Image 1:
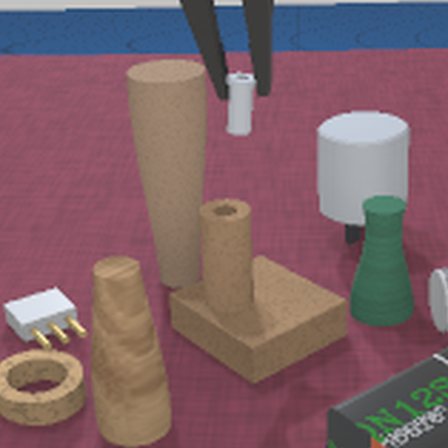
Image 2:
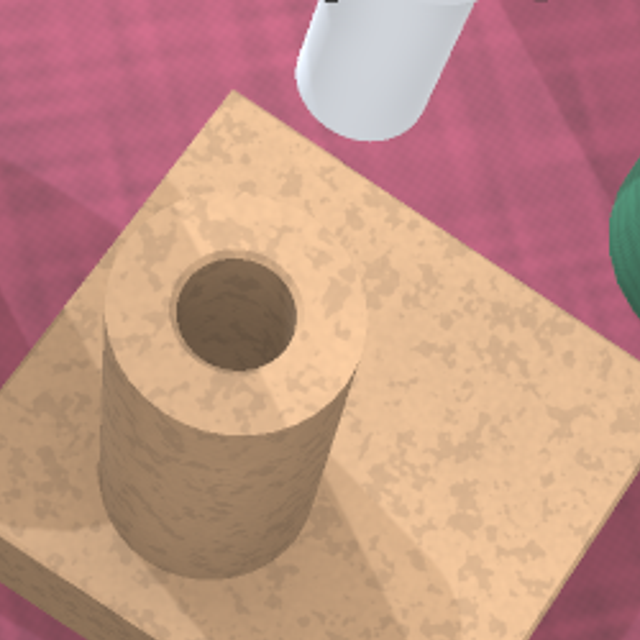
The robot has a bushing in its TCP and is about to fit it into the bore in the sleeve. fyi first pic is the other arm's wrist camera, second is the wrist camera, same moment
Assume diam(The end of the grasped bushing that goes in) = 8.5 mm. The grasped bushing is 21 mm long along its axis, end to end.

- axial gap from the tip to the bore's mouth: 31.8 mm
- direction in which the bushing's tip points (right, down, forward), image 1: [-0.06, 0.98, 0.20]
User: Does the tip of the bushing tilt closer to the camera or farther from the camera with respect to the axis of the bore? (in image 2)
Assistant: closer
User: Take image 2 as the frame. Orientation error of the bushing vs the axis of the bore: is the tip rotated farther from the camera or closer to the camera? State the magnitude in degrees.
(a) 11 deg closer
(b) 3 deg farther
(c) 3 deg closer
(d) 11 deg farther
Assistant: c
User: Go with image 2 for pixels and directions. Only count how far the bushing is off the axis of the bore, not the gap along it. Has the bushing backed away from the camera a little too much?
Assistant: Yes
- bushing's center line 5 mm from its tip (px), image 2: x=379, y=40
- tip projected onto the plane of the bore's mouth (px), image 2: x=314, y=274
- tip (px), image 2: x=362, y=80
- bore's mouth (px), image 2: x=237, y=311
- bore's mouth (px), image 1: x=224, y=210
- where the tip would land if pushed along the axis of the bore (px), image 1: x=241, y=207
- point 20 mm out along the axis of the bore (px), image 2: x=256, y=201
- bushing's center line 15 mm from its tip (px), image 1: x=241, y=92
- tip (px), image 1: x=238, y=131
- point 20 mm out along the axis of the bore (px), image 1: x=222, y=162
